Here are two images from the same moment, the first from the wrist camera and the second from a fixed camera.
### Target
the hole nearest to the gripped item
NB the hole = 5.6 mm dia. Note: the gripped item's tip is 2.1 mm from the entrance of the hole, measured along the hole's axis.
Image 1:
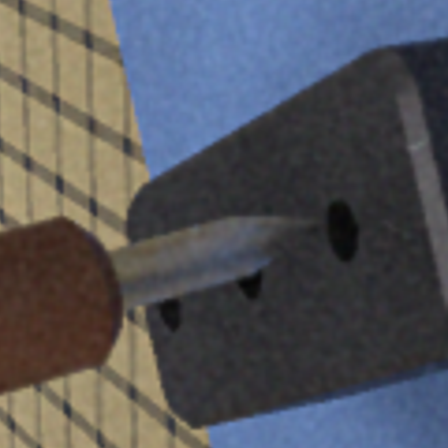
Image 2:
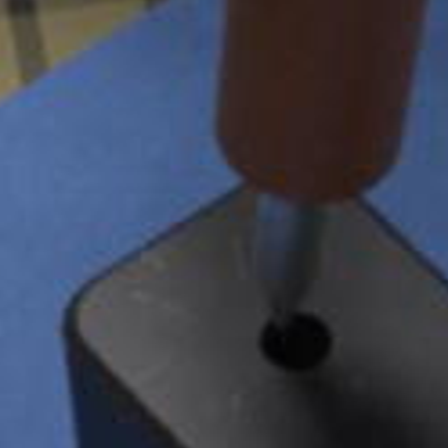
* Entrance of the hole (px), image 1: (342, 231)
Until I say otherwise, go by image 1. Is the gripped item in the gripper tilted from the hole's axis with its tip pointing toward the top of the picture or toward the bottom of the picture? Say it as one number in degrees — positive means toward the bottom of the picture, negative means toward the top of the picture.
-5
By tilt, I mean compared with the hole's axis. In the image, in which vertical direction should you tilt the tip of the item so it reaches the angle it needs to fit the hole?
Down
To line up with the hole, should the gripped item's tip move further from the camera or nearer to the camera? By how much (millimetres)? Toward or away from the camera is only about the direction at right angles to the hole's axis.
Further, 1 mm
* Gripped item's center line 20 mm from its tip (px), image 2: (304, 158)
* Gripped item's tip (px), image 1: (321, 222)
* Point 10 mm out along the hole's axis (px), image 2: (294, 261)
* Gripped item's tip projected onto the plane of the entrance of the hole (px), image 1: (343, 219)
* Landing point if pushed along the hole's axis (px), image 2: (280, 341)
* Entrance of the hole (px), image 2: (295, 340)
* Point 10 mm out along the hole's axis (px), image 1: (241, 249)
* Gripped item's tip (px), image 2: (280, 325)
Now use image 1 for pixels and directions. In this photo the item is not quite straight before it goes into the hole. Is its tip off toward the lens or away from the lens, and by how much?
Toward the lens, 3°
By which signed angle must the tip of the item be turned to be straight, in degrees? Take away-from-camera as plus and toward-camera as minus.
+3°
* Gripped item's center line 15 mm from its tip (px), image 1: (166, 266)
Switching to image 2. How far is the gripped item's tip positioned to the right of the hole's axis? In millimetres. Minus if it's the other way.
-1
